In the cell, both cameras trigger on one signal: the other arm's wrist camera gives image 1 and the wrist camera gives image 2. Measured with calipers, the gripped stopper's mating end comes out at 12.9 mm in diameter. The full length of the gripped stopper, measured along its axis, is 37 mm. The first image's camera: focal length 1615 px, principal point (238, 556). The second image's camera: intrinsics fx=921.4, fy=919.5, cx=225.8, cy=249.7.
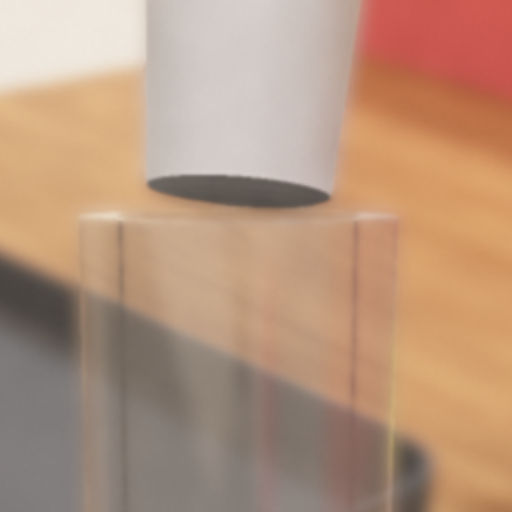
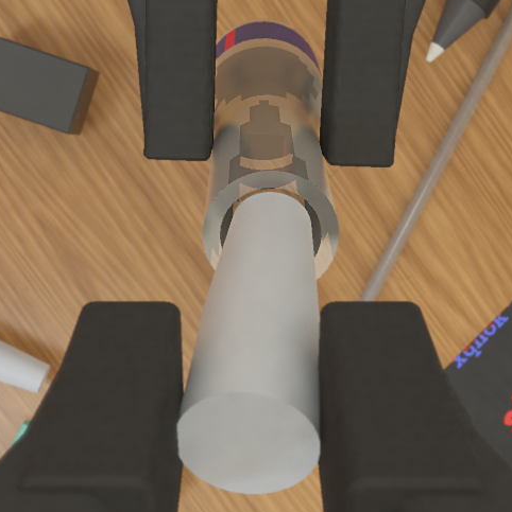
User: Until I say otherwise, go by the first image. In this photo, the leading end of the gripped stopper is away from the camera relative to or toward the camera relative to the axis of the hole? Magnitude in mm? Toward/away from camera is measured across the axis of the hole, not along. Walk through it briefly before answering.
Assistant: The first image: tip at (238, 192), hole at (238, 214)
The second image: tip at (271, 225), hole at (270, 235)
Let g be the gap along the axis, d the offset away from the first image's camera, and s the offset to the right in the first image
s ≈ 0.0 mm
In the first image it looks 1.1 mm out along the axis: 1.0 g + 0.04 d = 1.1
In the second image it looks -1.2 mm out along the axis: 0.39 g + 0.92 d - 0.09 s = -1.2
Solving: g = 1.2 mm, d = -1.8 mm
So: toward, 1.8 mm
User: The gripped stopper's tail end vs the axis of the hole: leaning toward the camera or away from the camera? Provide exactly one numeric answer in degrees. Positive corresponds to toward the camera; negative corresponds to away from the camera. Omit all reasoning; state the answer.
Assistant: -12
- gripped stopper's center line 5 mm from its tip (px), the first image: (245, 98)
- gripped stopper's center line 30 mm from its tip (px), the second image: (253, 390)
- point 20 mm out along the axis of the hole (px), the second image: (274, 306)
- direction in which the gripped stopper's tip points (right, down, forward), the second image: [0.10, -0.57, 0.81]
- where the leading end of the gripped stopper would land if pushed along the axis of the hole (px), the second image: (271, 222)
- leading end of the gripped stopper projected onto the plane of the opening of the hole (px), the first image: (238, 216)
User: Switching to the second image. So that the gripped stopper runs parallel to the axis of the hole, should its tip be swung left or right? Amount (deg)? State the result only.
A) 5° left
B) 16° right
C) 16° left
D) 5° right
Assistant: A
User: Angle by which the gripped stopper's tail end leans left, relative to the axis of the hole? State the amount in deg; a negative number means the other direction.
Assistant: +5
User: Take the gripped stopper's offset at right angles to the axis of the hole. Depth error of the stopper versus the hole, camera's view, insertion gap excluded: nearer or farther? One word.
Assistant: nearer
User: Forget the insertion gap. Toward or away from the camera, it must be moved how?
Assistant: Away from the camera
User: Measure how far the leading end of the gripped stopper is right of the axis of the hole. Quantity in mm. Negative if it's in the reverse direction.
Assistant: +0.2
